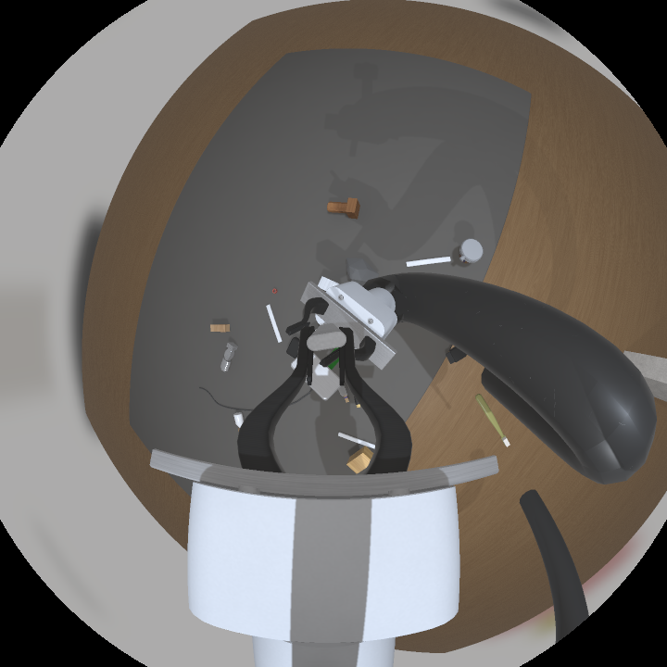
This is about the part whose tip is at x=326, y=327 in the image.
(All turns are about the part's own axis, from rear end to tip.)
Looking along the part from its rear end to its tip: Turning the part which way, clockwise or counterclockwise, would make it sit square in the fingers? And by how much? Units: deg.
10° clockwise
